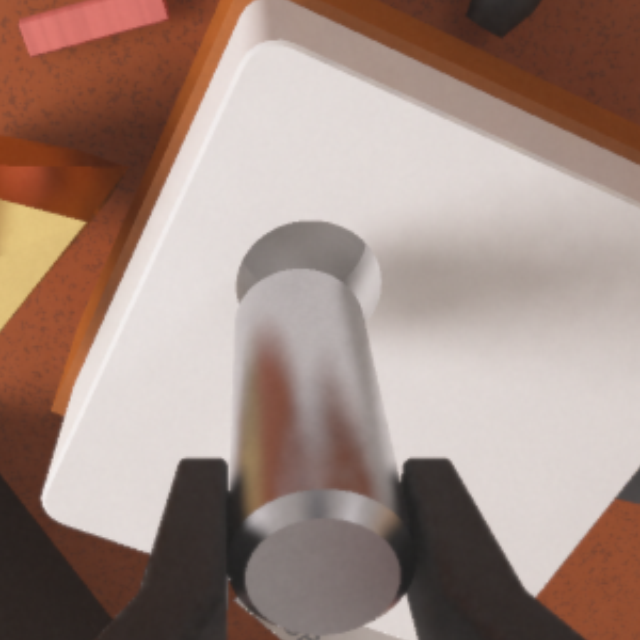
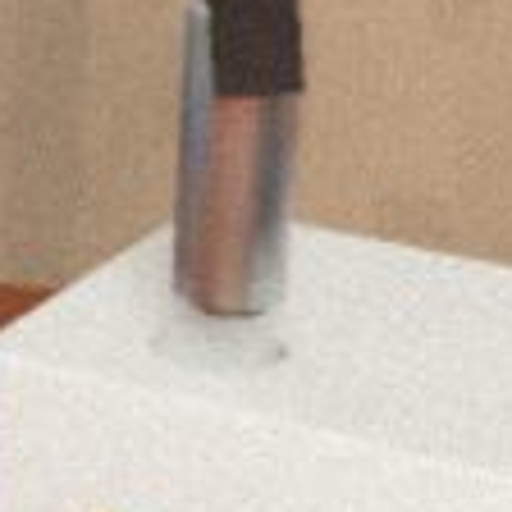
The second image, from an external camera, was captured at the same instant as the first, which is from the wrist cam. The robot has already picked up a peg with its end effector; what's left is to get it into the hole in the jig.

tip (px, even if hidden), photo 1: (298,320)
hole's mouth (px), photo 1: (308,286)
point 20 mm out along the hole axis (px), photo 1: (318,358)
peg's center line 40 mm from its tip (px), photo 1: (316,511)
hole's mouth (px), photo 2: (218,347)
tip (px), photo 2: (228,301)
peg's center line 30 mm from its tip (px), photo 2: (238,117)
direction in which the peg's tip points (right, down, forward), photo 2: [-0.02, 0.97, 0.23]
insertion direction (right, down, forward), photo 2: [-0.03, 0.97, 0.22]
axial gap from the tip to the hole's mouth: 8 mm
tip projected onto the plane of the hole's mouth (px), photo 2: (224,352)
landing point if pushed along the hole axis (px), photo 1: (295,292)
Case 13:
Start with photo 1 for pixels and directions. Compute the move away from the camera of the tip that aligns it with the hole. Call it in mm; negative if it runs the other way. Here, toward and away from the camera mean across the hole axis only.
-1
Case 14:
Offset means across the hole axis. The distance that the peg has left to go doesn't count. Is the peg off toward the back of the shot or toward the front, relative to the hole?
Toward the back
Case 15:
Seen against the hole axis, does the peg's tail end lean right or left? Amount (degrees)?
left, 0.3 deg
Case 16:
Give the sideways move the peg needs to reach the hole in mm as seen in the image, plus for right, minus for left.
+2 mm
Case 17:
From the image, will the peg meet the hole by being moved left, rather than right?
No
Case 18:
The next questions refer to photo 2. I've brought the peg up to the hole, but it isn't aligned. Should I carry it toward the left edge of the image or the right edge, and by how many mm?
The left edge, 1 mm
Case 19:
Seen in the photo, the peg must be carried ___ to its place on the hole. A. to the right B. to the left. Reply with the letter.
B
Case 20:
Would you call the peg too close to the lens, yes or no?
Yes
